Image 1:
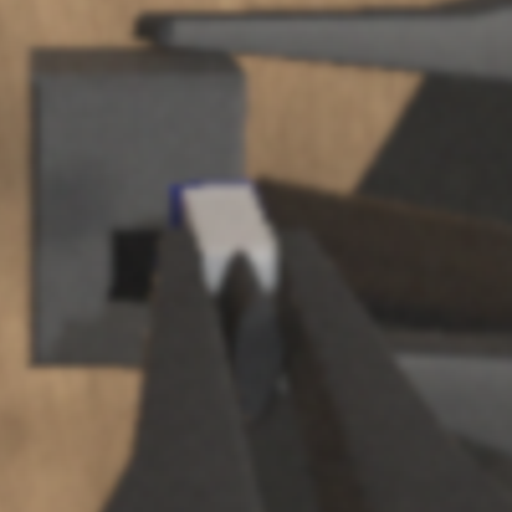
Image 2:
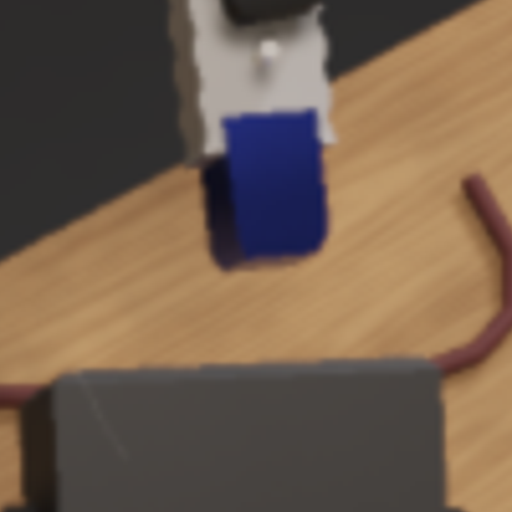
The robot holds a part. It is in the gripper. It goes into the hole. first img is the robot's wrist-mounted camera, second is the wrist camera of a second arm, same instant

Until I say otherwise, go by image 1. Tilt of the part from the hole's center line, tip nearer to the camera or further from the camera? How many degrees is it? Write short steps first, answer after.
If it were straight, the part would be seen about 15° from end-on
It's seen about 19° from end-on
Its rear end leans 19 - 15 = 4° further from the camera, so its tip points nearer to the camera
Answer: Nearer, 4°

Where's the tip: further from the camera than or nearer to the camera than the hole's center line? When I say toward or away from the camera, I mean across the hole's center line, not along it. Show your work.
Image 1: tip at (208, 215), hole at (149, 265)
Image 2: tip at (270, 263), hole at (174, 375)
Let g be the gap along the axis, d the offset away from image 1's camera, and s the offset to the right in image 1
s ≈ 8.1 mm
In image 1 it looks -3.7 mm out along the axis: 0.28 g + 0.96 d - 0.07 s = -3.7
In image 2 it looks 9.7 mm out along the axis: 1.0 g + 0.05 d + 0.08 s = 9.7
Solving: g = 9.4 mm, d = -6.0 mm
Answer: Nearer
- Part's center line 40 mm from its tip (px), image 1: (254, 353)
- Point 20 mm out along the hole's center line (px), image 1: (161, 315)
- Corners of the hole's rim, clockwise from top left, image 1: (110, 226), (190, 226), (187, 303), (108, 303)
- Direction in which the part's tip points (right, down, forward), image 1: [0.05, -0.35, 0.93]
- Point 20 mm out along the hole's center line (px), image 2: (164, 166)
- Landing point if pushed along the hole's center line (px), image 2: (275, 365)
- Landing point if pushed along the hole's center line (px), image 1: (199, 196)

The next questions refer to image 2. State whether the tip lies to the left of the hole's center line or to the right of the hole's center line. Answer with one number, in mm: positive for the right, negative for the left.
9.5

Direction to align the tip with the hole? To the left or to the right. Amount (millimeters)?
Left, 9.5 mm

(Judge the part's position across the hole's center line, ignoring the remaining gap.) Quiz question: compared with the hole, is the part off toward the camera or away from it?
Toward it

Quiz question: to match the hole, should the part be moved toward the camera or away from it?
Away from it
